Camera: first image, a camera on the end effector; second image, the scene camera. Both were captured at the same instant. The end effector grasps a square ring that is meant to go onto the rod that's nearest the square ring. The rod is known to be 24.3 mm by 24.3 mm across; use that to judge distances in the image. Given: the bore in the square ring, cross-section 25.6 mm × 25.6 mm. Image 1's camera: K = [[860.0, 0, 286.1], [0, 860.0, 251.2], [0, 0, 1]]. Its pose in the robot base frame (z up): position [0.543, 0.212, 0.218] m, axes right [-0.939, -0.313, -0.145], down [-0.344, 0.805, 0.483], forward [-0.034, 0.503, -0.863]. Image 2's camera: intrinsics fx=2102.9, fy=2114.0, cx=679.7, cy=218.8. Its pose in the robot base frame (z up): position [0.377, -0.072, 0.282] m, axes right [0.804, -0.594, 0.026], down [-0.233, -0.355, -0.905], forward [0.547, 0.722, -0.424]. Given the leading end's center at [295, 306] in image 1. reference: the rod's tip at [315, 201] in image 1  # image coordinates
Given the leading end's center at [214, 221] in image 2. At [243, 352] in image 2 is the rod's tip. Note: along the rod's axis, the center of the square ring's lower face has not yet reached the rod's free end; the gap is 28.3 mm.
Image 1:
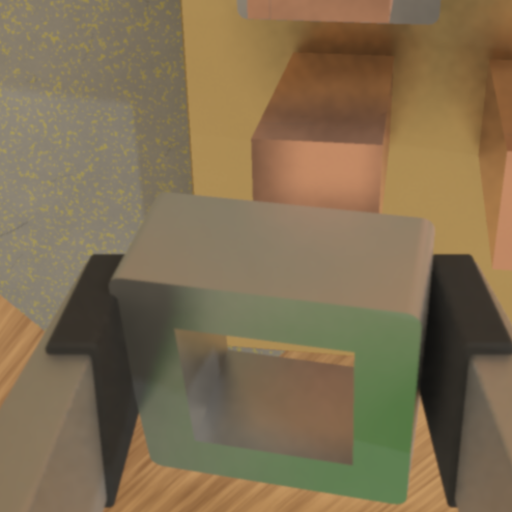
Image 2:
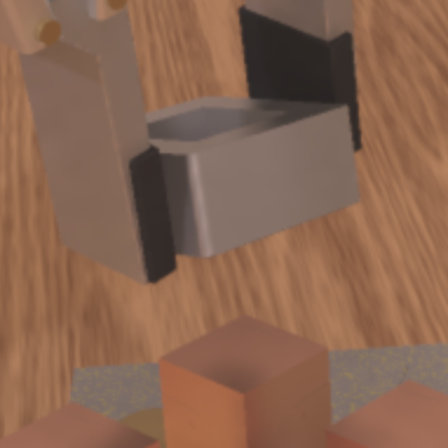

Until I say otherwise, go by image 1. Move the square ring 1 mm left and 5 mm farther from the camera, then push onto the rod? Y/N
No. That move goes the wrong way. Swing the square ring's tail end 12° closer to the camera, pivoting on its leading end. Move the square ring 1 mm left and 5 mm closer to the camera. Then push it straight on.
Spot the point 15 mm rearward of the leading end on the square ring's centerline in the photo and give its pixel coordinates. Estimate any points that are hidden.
[275, 374]
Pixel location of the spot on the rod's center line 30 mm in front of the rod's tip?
[293, 282]
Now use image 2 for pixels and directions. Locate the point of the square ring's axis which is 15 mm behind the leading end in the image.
[203, 148]
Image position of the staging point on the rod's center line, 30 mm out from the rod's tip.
[234, 220]
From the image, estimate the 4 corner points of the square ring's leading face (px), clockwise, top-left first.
[61, 241], [220, 187], [365, 200], [208, 259]
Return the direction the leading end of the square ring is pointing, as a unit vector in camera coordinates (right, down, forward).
[0.10, 0.96, 0.26]
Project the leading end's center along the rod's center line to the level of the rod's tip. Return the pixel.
[224, 345]
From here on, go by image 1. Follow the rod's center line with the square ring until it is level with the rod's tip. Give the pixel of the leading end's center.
[315, 228]
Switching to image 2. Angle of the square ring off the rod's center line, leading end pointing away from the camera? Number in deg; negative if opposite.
-12
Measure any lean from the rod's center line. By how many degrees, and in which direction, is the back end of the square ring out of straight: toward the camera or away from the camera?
12°, away from the camera
